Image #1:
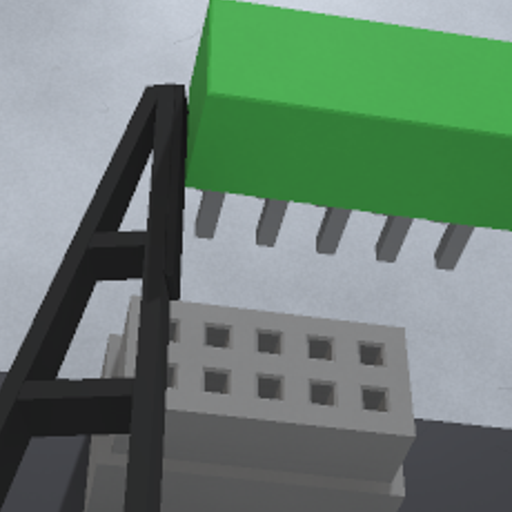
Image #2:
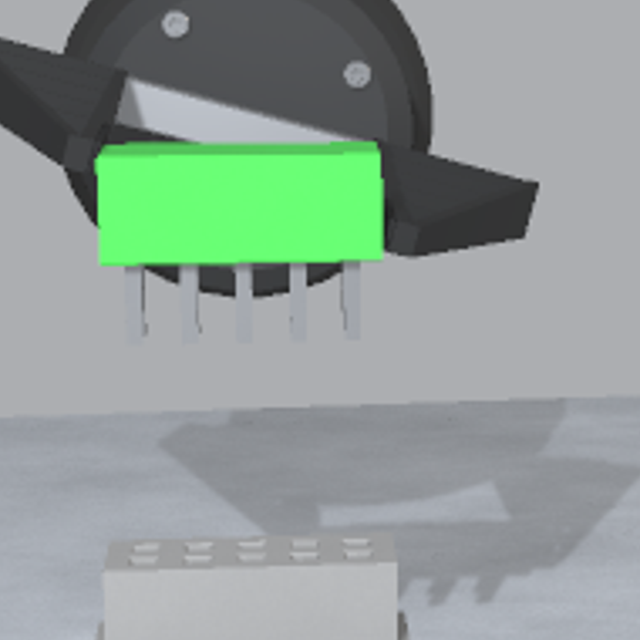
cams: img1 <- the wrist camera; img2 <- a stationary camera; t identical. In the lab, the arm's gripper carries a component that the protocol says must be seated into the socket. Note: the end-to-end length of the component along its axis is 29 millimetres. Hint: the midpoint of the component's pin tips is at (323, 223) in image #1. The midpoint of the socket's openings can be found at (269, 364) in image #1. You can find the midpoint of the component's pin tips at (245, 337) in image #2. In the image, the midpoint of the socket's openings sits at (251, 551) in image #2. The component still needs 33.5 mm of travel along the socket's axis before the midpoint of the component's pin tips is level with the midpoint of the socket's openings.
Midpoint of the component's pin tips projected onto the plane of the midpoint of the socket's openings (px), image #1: (273, 365)
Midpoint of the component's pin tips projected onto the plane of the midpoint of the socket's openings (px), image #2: (248, 551)
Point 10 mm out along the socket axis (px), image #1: (283, 325)

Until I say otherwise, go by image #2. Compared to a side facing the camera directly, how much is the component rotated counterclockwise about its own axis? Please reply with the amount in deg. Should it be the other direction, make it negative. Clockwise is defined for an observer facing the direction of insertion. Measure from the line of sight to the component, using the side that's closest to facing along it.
-0.5

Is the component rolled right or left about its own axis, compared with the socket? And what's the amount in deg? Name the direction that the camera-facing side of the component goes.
0.0°

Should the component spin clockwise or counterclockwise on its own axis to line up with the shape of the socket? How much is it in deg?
0.0°
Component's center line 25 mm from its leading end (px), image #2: (241, 173)

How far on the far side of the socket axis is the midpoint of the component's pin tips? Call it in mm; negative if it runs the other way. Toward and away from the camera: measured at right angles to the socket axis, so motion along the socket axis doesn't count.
0.2
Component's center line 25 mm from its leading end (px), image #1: (372, 89)
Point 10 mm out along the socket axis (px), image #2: (250, 488)
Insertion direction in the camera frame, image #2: [-0.02, 0.98, 0.17]
